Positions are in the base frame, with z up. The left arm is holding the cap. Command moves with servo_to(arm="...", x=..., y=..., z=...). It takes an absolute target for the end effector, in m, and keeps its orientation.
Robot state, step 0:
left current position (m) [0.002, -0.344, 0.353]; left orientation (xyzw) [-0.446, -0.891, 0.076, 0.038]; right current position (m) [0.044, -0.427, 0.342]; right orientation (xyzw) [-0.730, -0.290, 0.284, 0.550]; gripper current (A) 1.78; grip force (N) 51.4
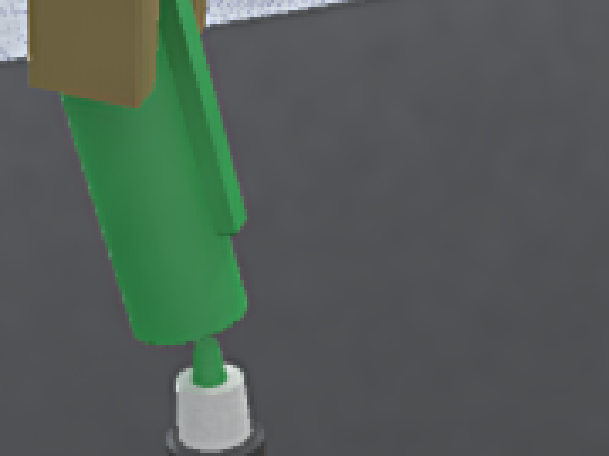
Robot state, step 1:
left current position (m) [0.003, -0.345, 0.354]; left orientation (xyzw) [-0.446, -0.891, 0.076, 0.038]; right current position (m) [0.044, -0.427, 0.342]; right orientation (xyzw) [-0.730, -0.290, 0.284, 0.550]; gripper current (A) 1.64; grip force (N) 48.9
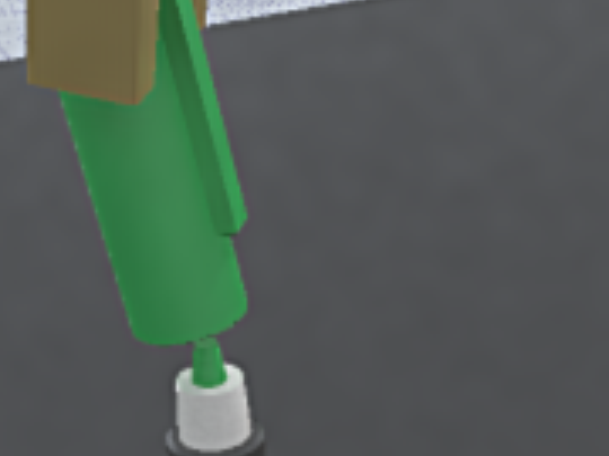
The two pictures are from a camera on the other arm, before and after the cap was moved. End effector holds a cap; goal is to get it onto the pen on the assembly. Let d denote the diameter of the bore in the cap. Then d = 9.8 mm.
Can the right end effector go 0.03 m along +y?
servo_to(arm="right", x=0.044, y=-0.397, z=0.342)
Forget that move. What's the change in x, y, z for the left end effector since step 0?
[0.001, -0.001, 0.001]
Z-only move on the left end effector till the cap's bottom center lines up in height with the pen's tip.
servo_to(arm="left", x=0.003, y=-0.345, z=0.350)
